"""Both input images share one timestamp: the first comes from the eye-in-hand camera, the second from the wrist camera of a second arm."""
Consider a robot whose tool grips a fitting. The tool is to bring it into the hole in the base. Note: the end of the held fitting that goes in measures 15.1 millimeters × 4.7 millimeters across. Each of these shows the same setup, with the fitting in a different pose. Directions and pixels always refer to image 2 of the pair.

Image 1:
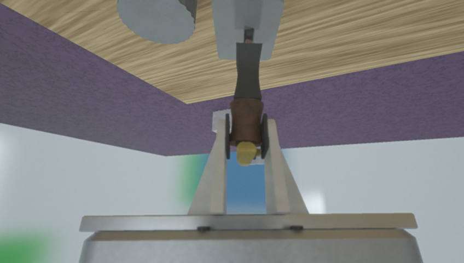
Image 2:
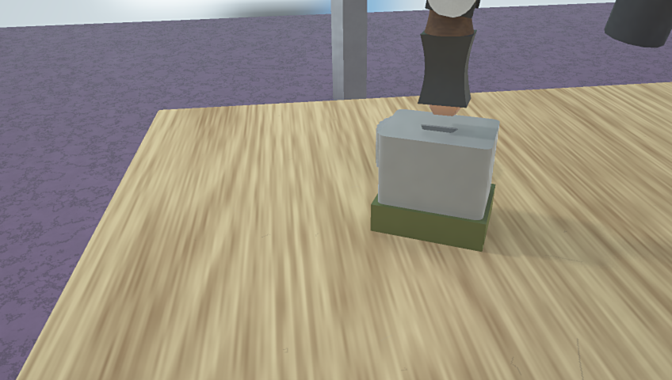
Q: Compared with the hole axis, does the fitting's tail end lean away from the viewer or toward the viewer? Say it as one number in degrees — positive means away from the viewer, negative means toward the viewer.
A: 1
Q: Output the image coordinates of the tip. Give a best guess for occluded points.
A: (443, 114)
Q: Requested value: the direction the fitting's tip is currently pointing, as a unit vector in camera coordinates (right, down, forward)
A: [0.03, 0.88, 0.47]
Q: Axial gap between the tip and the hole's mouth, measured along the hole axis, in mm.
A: 7 mm

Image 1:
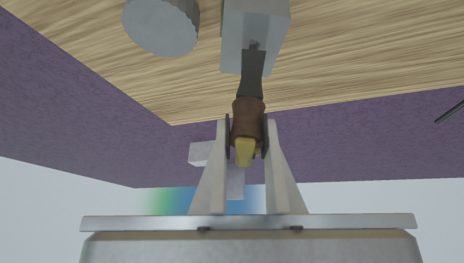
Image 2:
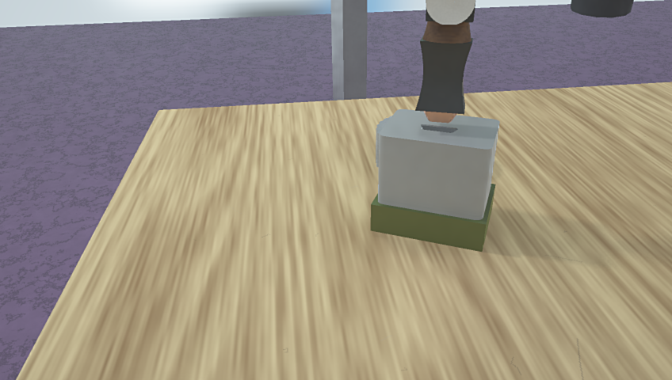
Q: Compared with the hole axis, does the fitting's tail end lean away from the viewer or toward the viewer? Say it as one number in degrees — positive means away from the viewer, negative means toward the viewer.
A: 4
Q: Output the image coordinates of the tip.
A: (439, 121)
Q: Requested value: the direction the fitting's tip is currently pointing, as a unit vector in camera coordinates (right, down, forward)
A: [0.00, 0.90, 0.43]
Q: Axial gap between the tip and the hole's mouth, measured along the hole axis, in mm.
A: 4 mm
